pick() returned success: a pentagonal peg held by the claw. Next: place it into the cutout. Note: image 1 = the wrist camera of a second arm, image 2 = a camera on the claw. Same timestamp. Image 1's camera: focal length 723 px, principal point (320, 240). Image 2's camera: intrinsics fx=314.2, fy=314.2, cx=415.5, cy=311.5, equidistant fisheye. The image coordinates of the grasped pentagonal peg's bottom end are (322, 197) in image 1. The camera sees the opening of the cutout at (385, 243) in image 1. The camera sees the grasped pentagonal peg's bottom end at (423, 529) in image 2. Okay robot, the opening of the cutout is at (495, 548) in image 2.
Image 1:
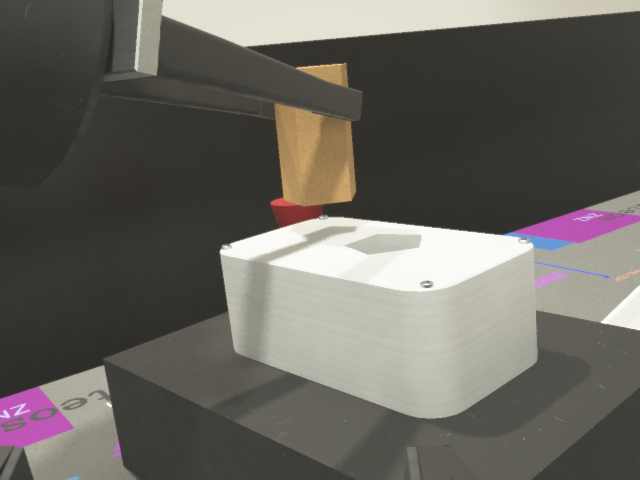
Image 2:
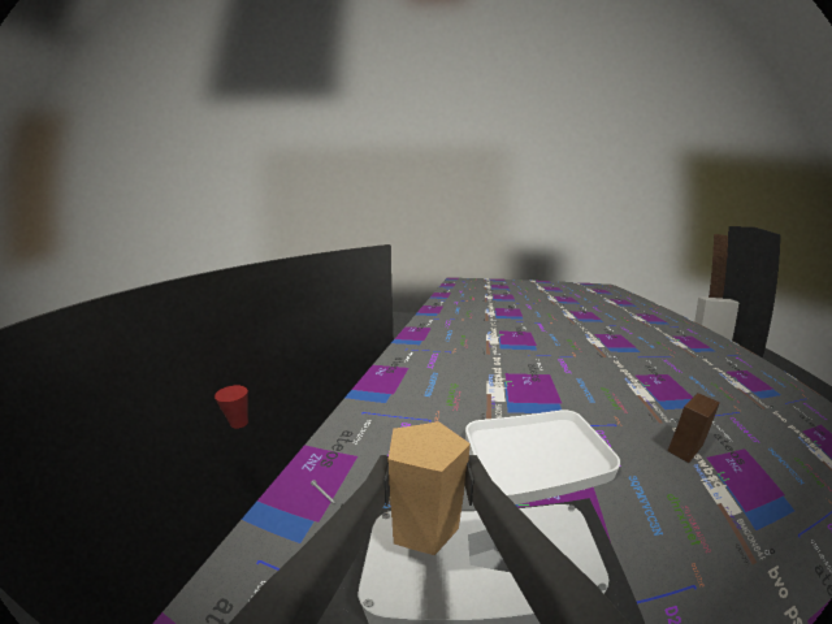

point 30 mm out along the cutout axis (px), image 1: (378, 160)
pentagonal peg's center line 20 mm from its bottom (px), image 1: (317, 146)
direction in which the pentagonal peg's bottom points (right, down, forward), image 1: [0.09, 0.97, 0.25]
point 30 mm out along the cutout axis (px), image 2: (506, 509)
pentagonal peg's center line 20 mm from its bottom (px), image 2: (424, 500)
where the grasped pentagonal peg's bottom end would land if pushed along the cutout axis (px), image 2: (423, 545)
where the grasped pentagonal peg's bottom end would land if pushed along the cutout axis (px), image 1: (326, 232)
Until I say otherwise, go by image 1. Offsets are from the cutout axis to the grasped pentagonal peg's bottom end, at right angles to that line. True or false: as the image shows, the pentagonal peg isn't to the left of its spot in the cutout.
False
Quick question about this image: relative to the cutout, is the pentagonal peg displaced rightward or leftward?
It's displaced leftward.
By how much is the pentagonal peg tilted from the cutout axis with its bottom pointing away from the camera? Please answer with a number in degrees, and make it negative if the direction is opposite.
0.4
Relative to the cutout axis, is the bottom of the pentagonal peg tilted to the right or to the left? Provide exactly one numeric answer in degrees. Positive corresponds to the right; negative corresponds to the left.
-1.2
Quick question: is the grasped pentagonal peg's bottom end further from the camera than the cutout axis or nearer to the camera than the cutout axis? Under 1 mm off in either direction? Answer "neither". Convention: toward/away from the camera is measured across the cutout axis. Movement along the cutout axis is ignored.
further
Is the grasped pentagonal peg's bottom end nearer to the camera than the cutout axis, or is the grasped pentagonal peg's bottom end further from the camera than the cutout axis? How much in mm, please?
25.2 mm further
